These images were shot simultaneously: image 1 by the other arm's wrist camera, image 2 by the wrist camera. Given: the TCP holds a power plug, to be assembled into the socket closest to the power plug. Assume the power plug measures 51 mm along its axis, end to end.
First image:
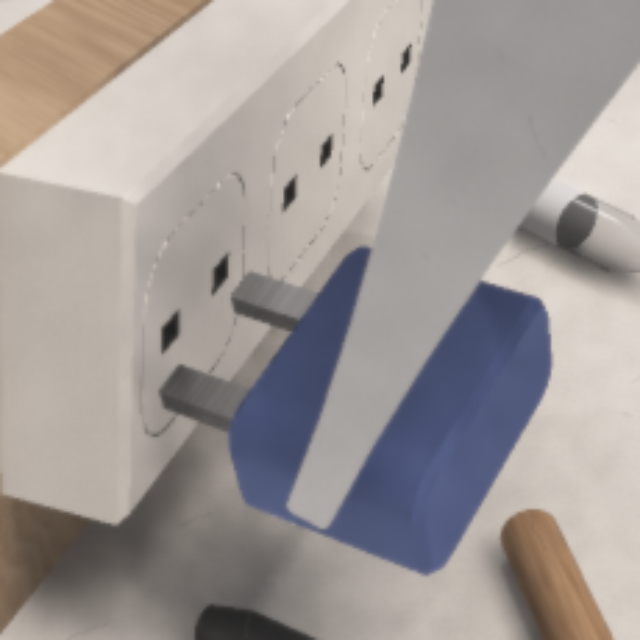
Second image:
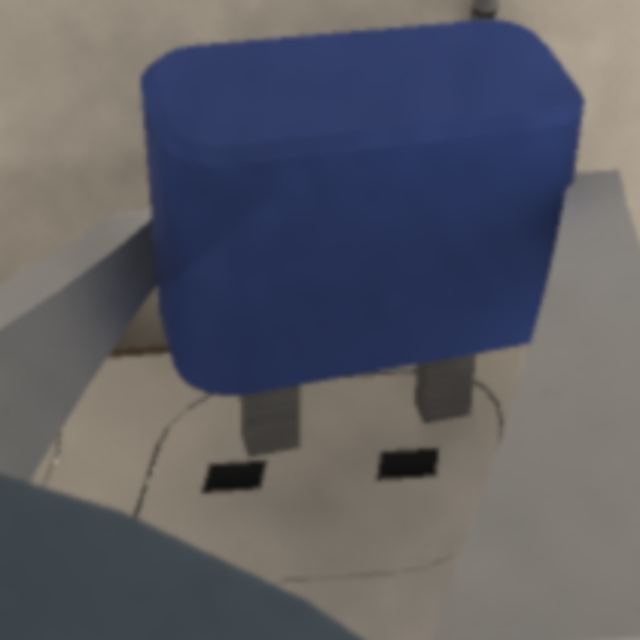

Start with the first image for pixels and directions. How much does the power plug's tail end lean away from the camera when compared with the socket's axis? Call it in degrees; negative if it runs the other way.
-11
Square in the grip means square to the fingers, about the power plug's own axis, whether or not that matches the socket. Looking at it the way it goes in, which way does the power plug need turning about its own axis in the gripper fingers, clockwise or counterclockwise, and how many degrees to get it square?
22° clockwise
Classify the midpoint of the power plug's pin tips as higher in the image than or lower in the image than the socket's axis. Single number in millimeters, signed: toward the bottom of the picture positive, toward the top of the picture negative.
5
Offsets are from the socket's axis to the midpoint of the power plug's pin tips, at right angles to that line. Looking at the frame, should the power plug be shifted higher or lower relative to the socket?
Higher
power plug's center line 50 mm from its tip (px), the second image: (367, 85)
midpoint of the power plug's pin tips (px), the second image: (358, 428)
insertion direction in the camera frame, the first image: [-0.93, -0.18, 0.33]
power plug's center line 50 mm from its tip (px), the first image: (486, 434)
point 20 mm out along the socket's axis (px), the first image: (311, 327)
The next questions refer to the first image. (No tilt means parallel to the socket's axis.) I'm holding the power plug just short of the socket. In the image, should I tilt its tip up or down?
Down
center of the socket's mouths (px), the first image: (196, 301)
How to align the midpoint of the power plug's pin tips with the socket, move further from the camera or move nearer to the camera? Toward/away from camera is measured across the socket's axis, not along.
further
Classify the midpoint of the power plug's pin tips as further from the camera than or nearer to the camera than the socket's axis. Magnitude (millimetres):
nearer, 3 mm
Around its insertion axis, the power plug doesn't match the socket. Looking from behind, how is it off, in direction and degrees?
Counter-clockwise by 22°
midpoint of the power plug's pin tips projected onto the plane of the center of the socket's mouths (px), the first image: (184, 332)
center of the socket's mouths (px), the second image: (321, 470)
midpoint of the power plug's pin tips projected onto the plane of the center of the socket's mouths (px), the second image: (363, 449)
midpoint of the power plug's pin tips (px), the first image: (205, 337)
